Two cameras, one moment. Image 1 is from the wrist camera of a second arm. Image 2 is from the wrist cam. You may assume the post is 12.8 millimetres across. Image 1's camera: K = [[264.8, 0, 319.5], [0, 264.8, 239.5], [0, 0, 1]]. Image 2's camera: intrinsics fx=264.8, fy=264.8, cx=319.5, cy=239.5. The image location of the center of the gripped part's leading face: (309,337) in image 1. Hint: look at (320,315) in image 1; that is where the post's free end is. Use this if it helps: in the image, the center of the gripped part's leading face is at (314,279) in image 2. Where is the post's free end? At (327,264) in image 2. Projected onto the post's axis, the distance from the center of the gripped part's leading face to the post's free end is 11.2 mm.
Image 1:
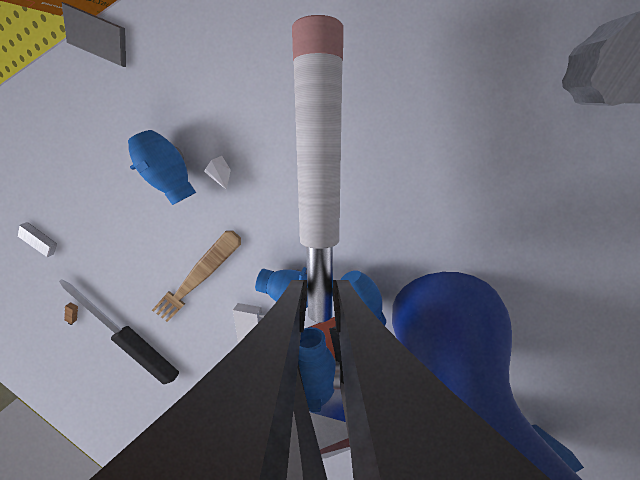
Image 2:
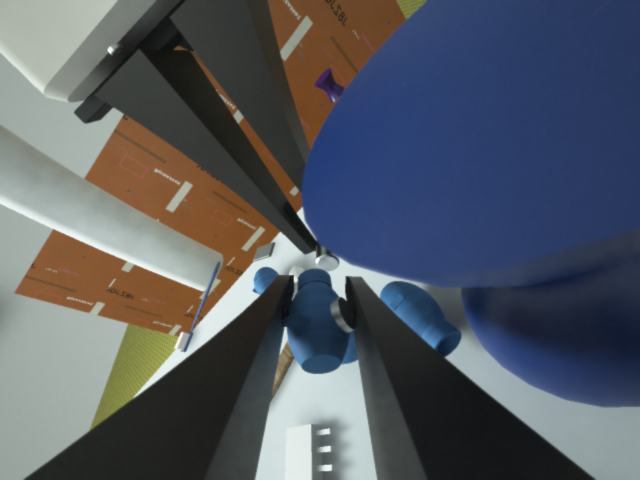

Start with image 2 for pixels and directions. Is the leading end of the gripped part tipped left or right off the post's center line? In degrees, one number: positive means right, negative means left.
-5.3

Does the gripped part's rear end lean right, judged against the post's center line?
Yes

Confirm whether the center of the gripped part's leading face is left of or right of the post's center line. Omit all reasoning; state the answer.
Left

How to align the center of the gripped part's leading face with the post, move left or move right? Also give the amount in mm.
Right, 6.9 mm

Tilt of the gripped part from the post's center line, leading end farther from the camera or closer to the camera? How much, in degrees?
Closer, 0.3°

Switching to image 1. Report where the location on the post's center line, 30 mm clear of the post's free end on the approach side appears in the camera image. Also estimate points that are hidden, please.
(320,361)

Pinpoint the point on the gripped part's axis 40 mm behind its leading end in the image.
(315,391)

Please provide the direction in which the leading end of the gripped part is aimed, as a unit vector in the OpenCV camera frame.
[-0.08, -0.92, -0.38]

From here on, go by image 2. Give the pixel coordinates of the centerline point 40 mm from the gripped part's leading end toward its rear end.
(320,357)

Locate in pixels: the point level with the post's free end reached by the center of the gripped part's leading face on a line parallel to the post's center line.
(314,264)

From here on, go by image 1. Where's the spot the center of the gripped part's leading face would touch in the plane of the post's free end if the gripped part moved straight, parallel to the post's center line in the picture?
(308,319)

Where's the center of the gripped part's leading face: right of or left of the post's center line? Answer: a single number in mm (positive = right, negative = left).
-6.1

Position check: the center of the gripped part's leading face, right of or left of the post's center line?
Left
